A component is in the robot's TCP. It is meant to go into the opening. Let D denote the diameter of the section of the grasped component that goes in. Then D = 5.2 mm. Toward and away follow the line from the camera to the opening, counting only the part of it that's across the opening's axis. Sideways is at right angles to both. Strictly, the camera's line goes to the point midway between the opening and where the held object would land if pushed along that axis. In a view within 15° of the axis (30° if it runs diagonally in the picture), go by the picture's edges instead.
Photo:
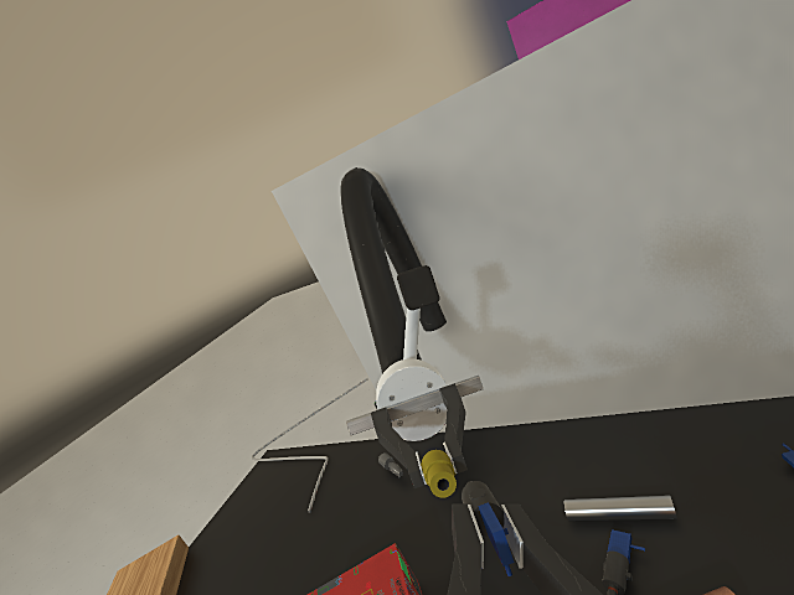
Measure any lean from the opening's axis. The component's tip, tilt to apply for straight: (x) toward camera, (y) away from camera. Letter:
x
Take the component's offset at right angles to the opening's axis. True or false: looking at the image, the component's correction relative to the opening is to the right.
False
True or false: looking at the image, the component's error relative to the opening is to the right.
True
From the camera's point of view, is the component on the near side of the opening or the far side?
The near side.
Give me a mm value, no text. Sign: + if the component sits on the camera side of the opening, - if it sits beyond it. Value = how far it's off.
9
